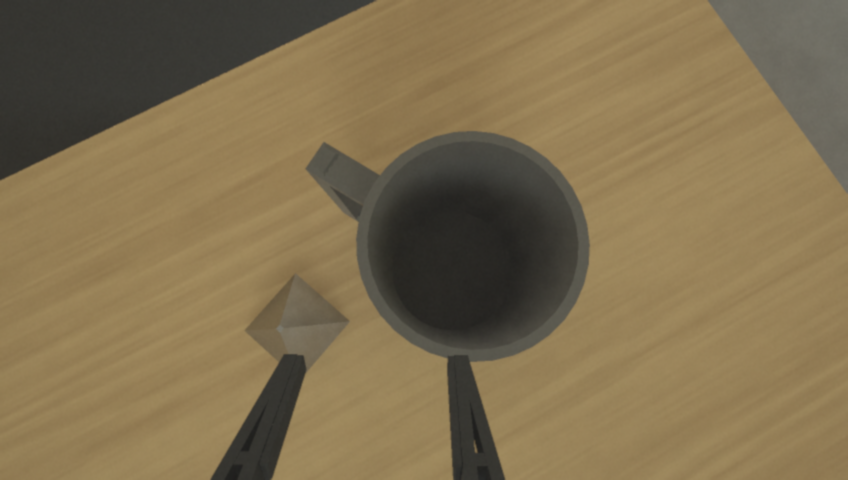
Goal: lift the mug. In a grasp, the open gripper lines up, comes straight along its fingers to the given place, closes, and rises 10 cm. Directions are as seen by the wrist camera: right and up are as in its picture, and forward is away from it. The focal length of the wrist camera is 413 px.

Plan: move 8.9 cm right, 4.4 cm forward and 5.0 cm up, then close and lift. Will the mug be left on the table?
Yes.

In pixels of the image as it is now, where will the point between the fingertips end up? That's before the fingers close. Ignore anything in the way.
(626, 193)

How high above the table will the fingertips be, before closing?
8.2 cm
